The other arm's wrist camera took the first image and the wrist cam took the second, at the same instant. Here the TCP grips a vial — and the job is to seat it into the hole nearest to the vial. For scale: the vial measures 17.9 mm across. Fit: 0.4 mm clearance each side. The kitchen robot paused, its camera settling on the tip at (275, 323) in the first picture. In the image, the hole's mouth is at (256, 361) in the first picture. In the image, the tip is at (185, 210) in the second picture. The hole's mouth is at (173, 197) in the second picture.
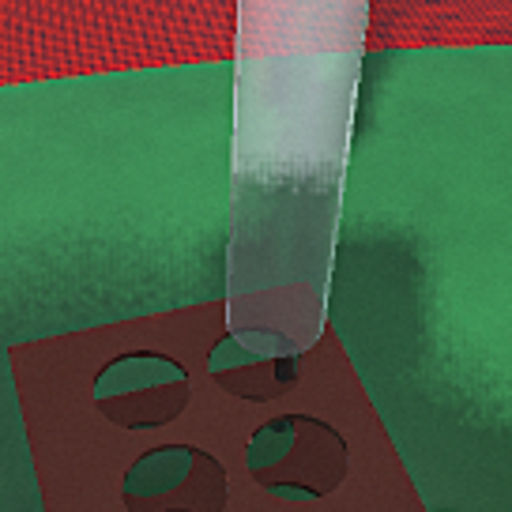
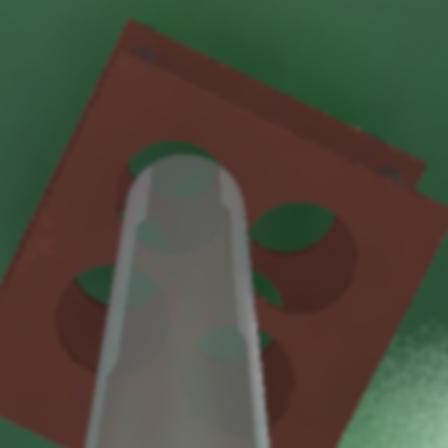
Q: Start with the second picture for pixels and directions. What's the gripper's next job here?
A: Move the vial 0.20 cm left and 0.21 cm away from the camera. Then push it straight in.
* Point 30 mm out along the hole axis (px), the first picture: (265, 249)
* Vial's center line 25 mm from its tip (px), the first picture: (284, 221)
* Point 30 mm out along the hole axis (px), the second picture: (169, 276)
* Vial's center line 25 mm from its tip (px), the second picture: (182, 281)
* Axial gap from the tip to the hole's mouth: 1.13 cm
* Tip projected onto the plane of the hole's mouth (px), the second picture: (185, 184)
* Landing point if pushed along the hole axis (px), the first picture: (271, 362)

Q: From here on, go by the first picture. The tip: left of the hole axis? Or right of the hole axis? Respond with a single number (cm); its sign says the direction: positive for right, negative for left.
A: +0.28
